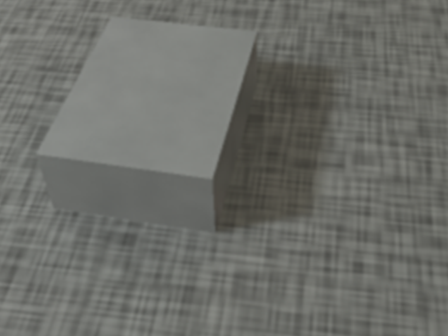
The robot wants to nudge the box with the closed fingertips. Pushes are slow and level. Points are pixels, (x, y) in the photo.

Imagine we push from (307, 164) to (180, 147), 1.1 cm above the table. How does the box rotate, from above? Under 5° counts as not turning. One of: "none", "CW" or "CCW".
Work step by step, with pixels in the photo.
In the photo, it goes mostly left.
The center of mass is at (159, 116). Projected to the push's height, it's at (160, 129).
The push's line passes below the center of mass.
Pushing left, below the center of mass, turns it clockwise.
Answer: CW
